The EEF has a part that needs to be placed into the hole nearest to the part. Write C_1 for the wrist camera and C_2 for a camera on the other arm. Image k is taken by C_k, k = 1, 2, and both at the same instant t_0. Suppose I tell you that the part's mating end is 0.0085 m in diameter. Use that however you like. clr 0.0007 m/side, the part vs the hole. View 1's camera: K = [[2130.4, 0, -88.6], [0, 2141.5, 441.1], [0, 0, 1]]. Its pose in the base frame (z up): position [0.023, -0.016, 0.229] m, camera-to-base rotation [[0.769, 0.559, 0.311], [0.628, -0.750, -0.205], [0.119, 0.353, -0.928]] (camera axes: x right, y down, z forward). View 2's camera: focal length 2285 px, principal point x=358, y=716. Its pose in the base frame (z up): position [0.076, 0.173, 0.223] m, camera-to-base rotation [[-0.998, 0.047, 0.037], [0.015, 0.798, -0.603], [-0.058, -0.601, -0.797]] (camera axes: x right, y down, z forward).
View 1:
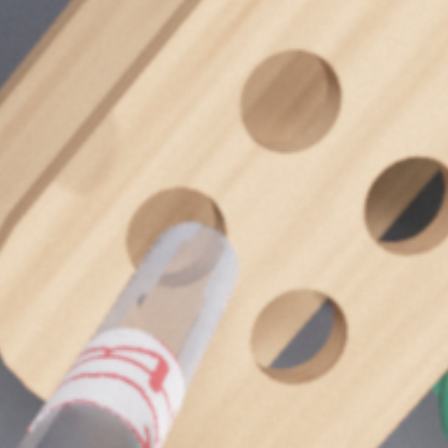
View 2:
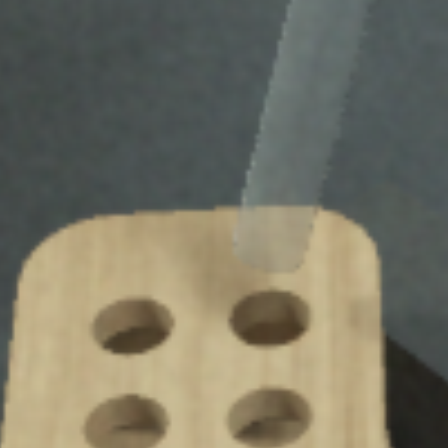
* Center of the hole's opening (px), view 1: x=176, y=237
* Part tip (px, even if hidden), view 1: x=193, y=266
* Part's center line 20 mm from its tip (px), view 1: x=159, y=326
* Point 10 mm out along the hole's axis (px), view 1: x=202, y=267
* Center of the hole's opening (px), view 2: x=270, y=318
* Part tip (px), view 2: x=267, y=256
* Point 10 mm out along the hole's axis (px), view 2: x=262, y=253
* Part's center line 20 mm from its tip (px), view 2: x=307, y=97
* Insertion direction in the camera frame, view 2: [0.06, 0.60, 0.80]
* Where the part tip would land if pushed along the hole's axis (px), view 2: x=274, y=315
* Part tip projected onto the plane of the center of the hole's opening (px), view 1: x=170, y=239
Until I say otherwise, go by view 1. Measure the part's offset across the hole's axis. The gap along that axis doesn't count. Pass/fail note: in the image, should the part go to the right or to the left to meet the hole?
To the right
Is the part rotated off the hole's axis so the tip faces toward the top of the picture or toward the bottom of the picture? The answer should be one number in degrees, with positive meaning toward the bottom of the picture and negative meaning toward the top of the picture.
+1
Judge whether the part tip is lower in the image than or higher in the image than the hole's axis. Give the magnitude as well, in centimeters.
0.01 cm lower
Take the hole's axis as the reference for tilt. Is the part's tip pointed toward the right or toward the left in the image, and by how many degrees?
Toward the right, 22°
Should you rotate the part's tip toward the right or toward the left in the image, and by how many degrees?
Toward the left, 22°
